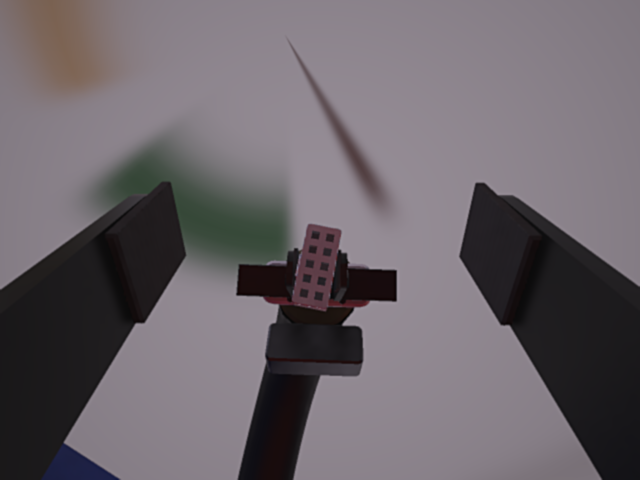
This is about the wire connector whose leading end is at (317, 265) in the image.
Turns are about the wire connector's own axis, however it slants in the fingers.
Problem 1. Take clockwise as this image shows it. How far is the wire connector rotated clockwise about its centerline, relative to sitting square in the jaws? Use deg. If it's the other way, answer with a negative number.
9
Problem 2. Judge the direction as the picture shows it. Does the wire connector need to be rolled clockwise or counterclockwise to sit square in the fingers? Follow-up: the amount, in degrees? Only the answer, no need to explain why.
Counterclockwise, 9 deg
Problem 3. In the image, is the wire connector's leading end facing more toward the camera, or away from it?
Toward
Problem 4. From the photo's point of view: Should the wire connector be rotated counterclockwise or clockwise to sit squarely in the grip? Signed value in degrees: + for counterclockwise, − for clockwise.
9
